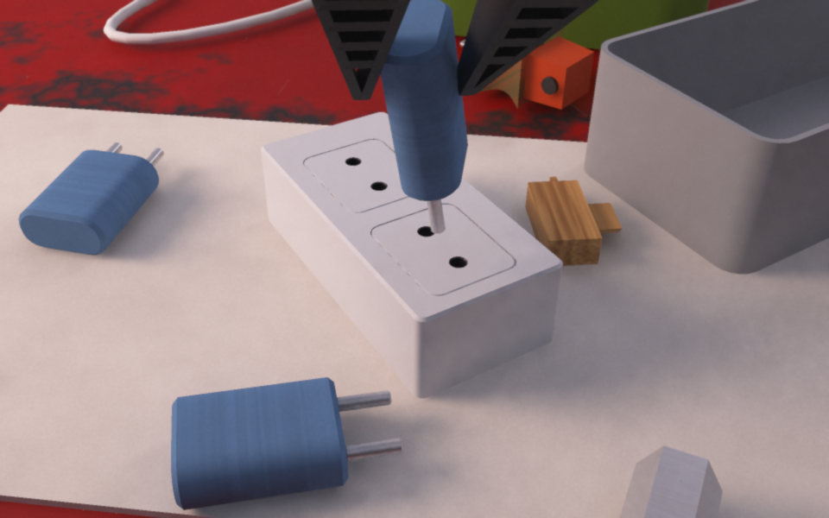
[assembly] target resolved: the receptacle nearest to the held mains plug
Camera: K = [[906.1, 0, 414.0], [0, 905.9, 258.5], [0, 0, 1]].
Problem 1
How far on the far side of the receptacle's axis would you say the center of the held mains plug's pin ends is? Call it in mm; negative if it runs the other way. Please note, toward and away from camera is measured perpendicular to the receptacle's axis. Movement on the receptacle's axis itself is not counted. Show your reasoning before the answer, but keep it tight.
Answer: Bottom at (442, 210), receptacle at (441, 246)
Gap along the axis ≈ 14.0 mm
Pushed straight in, it lands at (441, 246)
Its miss has a component of 0.2 px further from the camera
Scale that way ≈ 1.88 px/mm
Offset = 0.2 / 1.88 = 0.1 mm
Final answer: 0.1

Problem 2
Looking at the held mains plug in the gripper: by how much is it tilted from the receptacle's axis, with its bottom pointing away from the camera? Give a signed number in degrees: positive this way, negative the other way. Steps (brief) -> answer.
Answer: If it were straight, the held mains plug would be seen about 55° from end-on
It's seen about 52° from end-on
Its rear end leans 55 - 52 = 3° nearer to the camera, so its bottom points further from the camera
Final answer: 3

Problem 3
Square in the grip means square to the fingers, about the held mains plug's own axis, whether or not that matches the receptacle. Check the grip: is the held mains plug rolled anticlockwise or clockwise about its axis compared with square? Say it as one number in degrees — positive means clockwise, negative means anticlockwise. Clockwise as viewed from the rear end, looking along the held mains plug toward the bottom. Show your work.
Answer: Across its bottom, its midline runs from (435, 210) to (449, 210)
Square in the fingers, that would run from (436, 212) to (448, 208)
So it's rolled about 26° clockwise
Final answer: 26

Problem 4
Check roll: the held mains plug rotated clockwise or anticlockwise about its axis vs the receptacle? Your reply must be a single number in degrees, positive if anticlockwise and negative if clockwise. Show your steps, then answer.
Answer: Across its bottom, its midline runs from (435, 210) to (449, 210)
Matched to the receptacle, that would run from (436, 213) to (448, 207)
So it's rolled about 40° clockwise
Final answer: -40

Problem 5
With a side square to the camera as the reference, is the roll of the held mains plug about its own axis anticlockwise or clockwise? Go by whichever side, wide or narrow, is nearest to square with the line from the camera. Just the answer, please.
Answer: Clockwise

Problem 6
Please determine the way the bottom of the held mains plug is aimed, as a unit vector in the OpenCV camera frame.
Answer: [0.14, 0.75, 0.65]

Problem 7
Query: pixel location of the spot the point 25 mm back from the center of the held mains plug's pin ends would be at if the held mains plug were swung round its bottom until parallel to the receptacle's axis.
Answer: (444, 140)

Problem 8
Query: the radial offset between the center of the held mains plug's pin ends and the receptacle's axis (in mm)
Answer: 0.2
